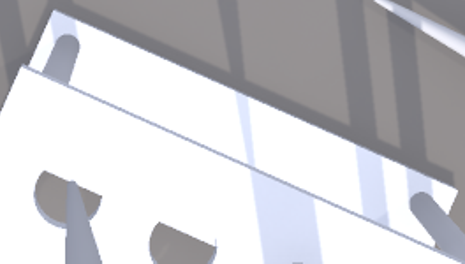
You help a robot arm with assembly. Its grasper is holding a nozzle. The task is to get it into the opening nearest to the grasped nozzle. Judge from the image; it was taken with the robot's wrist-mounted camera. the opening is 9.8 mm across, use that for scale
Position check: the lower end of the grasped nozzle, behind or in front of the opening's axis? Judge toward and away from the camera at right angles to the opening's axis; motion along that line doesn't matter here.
in front
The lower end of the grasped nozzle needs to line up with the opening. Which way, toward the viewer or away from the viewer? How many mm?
away, 5 mm
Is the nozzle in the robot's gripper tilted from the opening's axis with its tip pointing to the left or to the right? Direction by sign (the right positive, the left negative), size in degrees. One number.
-7
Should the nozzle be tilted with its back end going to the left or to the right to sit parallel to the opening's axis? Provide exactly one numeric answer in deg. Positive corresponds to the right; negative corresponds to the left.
-7
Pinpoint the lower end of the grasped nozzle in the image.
(72, 185)
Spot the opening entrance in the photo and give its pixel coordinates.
(67, 194)
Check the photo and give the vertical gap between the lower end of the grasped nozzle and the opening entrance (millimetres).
9 mm
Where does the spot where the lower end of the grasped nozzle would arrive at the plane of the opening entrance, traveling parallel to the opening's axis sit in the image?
(76, 163)
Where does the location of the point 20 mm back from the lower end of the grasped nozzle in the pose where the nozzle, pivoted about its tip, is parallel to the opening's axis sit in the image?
(59, 248)
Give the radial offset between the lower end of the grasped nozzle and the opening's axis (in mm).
5 mm
